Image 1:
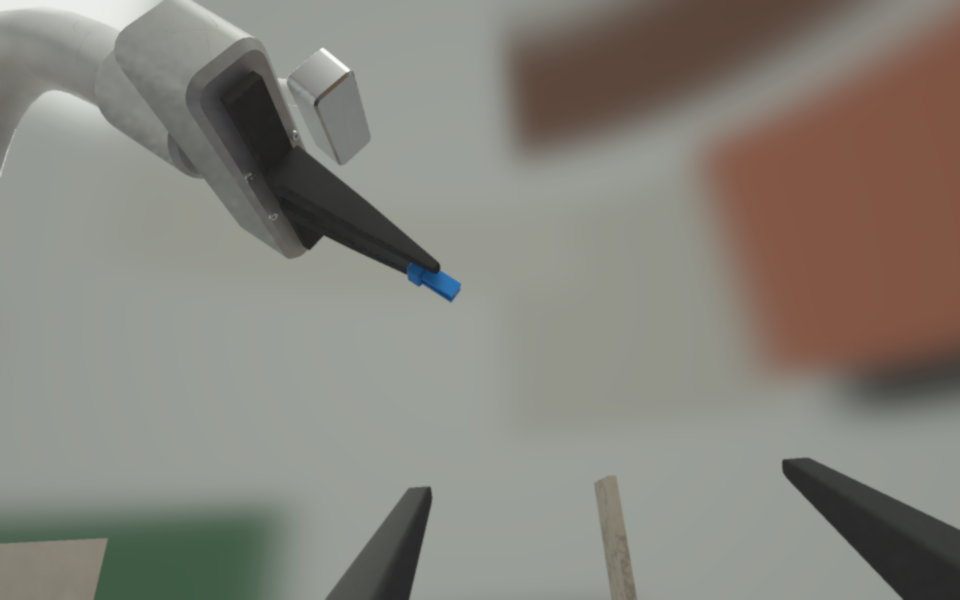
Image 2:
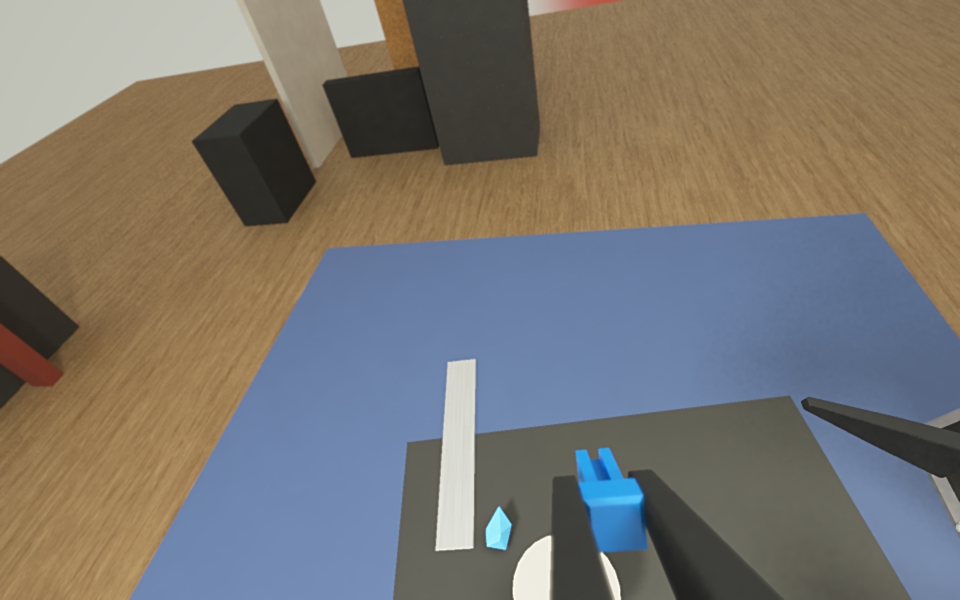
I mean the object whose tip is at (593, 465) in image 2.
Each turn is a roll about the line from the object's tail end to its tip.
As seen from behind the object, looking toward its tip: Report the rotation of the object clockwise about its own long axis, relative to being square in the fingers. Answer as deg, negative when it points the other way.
0

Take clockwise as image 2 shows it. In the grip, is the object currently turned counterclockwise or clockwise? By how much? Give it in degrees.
0 degrees
